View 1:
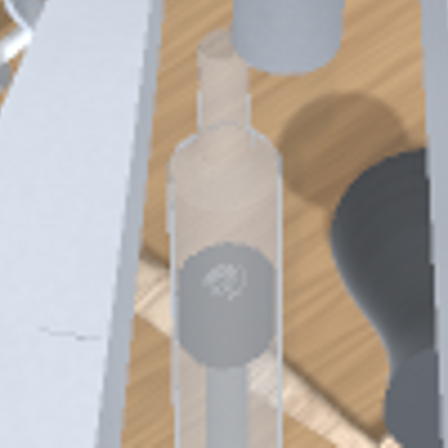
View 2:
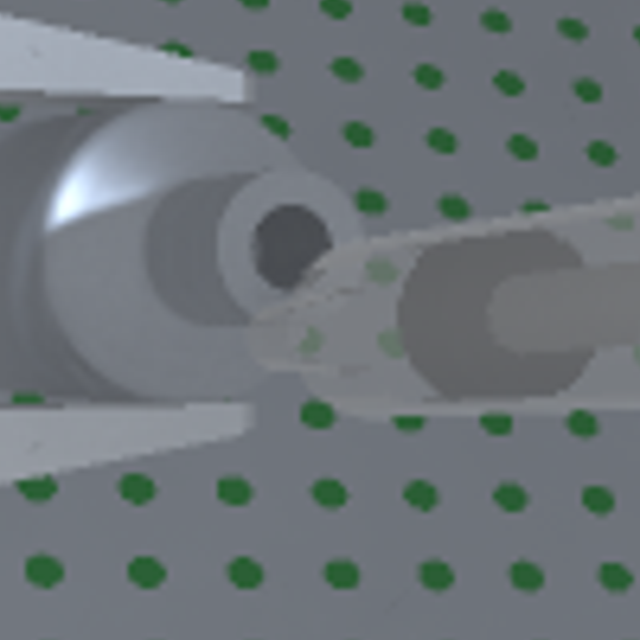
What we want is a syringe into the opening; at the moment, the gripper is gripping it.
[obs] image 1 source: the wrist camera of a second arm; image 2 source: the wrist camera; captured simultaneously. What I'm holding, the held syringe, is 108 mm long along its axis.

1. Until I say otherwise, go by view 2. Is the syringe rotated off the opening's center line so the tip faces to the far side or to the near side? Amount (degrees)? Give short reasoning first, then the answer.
If it were straight, the syringe would be seen about 23° from end-on
It's seen about 23° from end-on
Its back end leans 23 - 23 = 0°
=> 0°
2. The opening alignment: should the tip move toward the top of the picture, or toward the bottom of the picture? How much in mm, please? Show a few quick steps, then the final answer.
Tip at (278, 337), opening at (291, 247)
Gap along the axis ≈ 0.3 mm
Pushed straight in, it lands at (276, 337)
Its miss has a component of 89.7 px toward the bottom of the picture
Scale that way ≈ 14.7 px/mm
Offset = 89.7 / 14.7 = 6.1 mm
=> 6.1 mm up
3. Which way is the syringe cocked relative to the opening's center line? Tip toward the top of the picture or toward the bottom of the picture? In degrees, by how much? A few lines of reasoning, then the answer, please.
Tip at (278, 337)
30 mm back along its center line: (476, 318)
If it were straight, that would be at (482, 342)
The difference has a component of 23.5 px toward the top of the picture
At about 16.81 px/mm, that's 23.5 / 16.81 = 1.4 mm
Its back end leans asin(1.4 / 30) = 3° that way, so its tip points toward the bottom of the picture
=> 3° down
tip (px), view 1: (223, 44)
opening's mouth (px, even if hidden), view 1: (286, 35)
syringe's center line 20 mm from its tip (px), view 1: (225, 205)
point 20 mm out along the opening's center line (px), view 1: (277, 193)
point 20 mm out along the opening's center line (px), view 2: (422, 242)
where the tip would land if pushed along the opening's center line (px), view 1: (223, 42)
